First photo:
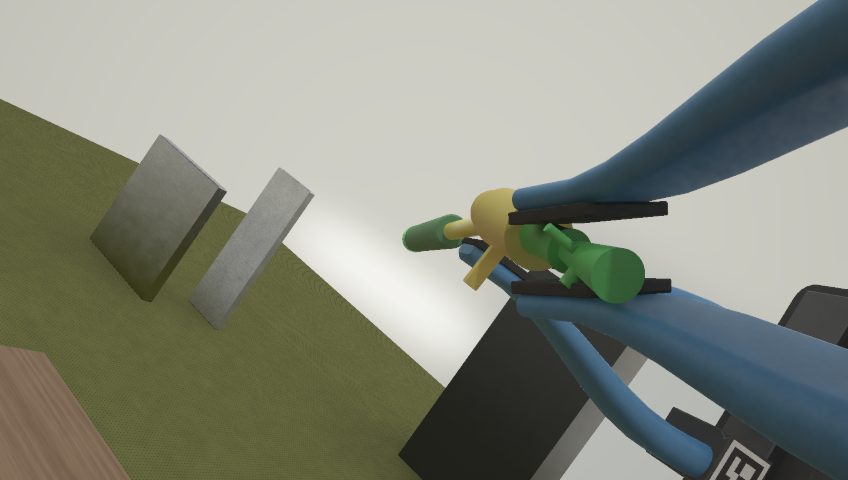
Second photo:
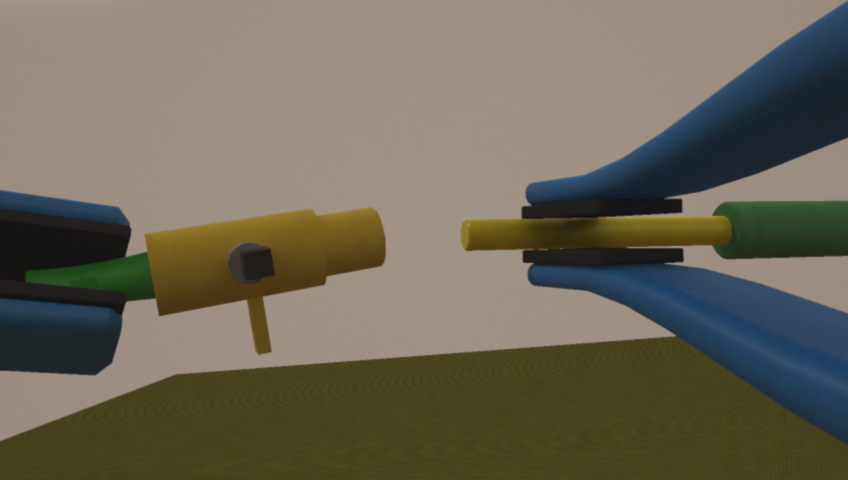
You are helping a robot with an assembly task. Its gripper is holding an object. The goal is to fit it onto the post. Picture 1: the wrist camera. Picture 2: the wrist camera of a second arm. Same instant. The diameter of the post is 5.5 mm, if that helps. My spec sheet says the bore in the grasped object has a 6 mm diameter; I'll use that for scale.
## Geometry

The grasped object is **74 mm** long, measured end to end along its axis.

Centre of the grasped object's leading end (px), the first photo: (492, 212)
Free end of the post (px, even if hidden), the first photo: (488, 223)
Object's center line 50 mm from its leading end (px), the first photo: (561, 247)
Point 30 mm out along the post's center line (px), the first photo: (520, 216)
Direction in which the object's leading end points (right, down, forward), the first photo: [-0.14, -0.15, 0.98]
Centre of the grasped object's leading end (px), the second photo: (376, 236)
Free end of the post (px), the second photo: (464, 235)
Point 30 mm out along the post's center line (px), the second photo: (290, 238)
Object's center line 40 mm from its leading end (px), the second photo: (133, 278)
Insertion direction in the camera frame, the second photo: [0.97, -0.02, 0.24]
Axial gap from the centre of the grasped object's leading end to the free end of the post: 14.9 mm
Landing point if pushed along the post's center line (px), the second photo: (459, 235)
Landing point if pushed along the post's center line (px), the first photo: (478, 216)
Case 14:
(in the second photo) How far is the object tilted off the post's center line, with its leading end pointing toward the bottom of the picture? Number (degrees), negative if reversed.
-8
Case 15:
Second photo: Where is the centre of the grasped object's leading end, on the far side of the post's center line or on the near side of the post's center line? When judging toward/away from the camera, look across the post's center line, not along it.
Far side
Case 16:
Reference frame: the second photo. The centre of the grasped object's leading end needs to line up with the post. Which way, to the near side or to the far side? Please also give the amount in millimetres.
Near side, 3.3 mm
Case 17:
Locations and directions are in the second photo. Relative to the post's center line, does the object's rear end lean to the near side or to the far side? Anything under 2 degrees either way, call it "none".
Near side
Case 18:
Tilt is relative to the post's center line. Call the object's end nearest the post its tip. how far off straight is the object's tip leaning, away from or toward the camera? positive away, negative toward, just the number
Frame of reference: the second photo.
+6°
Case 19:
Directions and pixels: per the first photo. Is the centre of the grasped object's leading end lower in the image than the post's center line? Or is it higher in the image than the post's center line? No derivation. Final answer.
Higher
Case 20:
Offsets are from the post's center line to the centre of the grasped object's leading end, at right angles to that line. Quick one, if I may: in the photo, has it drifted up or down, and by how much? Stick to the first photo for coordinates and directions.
Up, 1.9 mm
